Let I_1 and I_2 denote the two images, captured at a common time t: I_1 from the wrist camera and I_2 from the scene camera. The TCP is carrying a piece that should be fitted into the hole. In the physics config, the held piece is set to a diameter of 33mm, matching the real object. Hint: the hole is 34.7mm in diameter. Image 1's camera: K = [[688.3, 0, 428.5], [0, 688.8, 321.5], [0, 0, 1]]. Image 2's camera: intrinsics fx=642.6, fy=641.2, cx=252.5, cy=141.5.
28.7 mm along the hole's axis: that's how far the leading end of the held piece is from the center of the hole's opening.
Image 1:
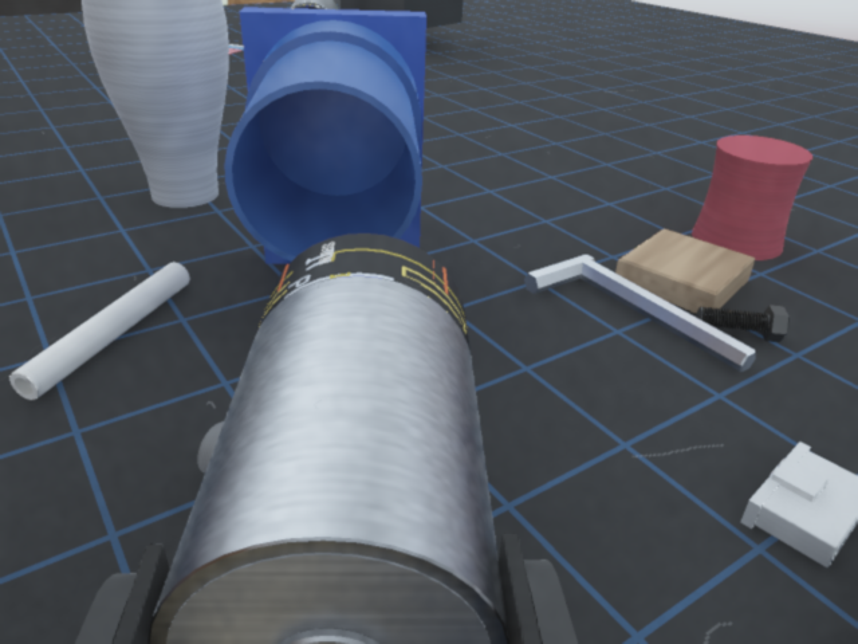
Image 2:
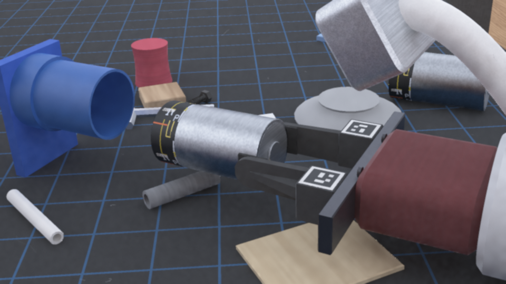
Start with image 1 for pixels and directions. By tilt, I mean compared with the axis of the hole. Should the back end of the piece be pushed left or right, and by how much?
Right, 3°
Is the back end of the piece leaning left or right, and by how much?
Left, 3°
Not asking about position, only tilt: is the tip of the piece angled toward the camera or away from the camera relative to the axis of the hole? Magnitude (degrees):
1° away
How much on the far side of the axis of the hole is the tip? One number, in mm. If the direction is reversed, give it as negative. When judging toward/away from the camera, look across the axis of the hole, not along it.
12.9
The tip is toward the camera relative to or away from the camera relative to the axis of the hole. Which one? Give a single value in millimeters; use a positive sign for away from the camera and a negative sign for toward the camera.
12.9
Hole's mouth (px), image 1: [324, 181]
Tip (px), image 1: [367, 323]
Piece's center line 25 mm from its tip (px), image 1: [357, 417]
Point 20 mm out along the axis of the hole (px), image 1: [317, 225]
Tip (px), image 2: [170, 131]
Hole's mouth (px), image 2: [112, 104]
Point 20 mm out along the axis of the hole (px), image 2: [144, 110]
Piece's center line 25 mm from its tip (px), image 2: [210, 139]
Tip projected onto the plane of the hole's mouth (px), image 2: [125, 122]
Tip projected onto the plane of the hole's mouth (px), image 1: [368, 247]
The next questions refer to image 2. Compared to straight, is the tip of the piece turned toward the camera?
No
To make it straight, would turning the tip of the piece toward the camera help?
Yes
